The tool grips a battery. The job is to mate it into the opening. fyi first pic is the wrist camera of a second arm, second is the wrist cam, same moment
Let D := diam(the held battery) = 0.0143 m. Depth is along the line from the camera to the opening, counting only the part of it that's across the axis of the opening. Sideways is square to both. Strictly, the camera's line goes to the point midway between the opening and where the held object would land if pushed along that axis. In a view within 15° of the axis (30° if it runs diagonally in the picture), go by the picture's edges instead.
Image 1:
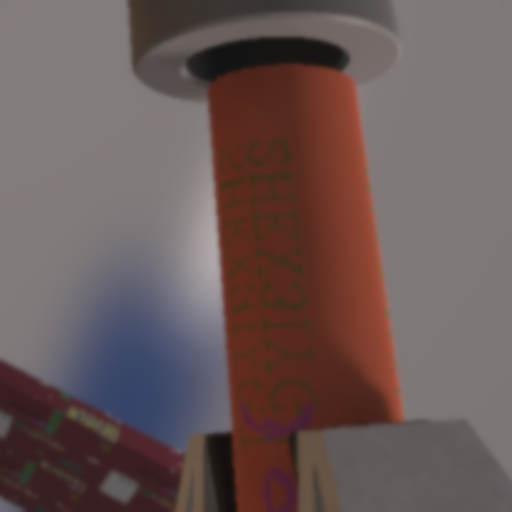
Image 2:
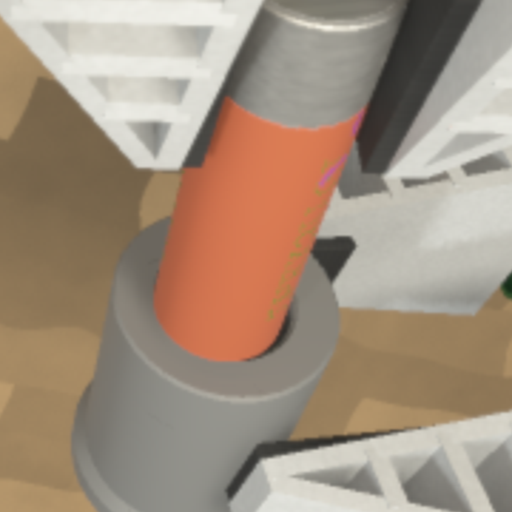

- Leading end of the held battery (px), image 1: (279, 86)
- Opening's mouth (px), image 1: (263, 66)
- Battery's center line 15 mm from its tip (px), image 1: (295, 237)
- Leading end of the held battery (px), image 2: (216, 308)
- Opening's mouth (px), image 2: (225, 298)
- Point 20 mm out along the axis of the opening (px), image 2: (261, 192)
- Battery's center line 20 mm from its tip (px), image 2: (250, 197)
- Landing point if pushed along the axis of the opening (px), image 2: (214, 314)
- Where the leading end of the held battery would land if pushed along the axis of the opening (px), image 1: (277, 73)
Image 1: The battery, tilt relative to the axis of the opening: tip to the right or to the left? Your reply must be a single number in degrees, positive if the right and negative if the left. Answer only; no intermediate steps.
1
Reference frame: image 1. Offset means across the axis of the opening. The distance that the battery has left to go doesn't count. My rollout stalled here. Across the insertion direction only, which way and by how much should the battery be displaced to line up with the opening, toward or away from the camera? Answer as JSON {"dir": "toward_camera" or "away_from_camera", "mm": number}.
{"dir": "toward_camera", "mm": 2.4}
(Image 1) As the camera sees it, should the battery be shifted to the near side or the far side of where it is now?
the near side
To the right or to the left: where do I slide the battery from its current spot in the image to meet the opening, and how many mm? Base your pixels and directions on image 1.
To the left, 1.3 mm
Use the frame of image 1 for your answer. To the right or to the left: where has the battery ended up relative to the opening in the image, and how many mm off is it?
To the right, 1.3 mm
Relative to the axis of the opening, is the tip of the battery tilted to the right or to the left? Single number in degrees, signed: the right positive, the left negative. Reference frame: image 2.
1
